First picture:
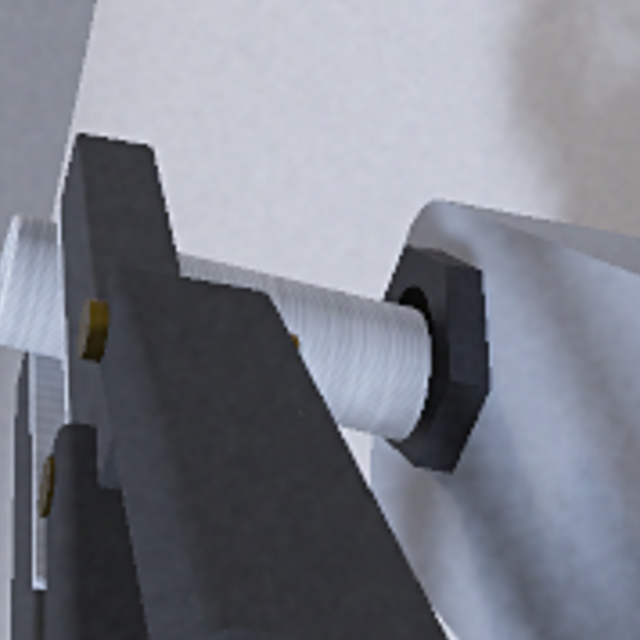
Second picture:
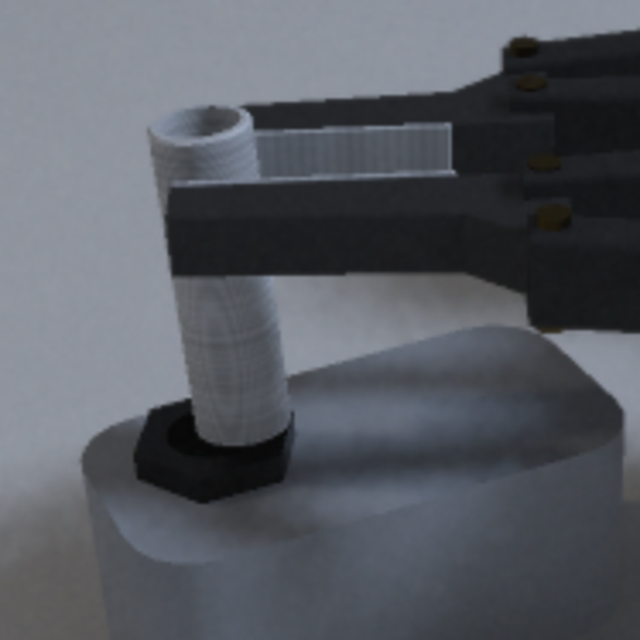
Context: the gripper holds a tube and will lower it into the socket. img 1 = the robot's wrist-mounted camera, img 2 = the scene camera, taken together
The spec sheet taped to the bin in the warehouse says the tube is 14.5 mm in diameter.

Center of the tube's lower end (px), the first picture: (404, 373)
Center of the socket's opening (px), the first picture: (408, 349)
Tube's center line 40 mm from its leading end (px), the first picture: (66, 291)
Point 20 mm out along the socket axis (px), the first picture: (243, 319)
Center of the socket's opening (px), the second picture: (214, 431)
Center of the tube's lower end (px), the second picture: (243, 421)
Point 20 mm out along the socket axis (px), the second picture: (200, 316)
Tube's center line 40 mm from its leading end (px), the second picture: (206, 174)
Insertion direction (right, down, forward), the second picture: [0.07, 0.79, 0.61]
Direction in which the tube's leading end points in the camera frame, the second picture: [0.11, 0.81, 0.58]
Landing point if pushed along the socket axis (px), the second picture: (244, 430)
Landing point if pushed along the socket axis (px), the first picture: (419, 376)

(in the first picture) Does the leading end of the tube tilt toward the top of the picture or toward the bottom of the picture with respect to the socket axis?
Down

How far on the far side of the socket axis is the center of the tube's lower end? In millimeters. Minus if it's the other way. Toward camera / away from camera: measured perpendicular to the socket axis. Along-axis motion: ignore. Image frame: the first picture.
-3.8

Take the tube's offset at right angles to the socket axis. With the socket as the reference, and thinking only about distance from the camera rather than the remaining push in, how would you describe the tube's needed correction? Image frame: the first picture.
Further from the camera

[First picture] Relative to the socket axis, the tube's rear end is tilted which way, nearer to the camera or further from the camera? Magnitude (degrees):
Further, 1 degree

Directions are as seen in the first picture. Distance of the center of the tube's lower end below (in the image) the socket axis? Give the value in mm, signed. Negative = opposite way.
2.7

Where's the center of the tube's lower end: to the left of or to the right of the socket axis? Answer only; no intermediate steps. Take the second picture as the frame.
Right

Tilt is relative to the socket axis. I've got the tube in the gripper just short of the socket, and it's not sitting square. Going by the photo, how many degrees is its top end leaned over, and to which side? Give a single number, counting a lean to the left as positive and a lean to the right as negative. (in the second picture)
2°

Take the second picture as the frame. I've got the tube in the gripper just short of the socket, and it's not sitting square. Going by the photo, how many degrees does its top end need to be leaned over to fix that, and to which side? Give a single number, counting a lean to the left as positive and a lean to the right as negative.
-2°
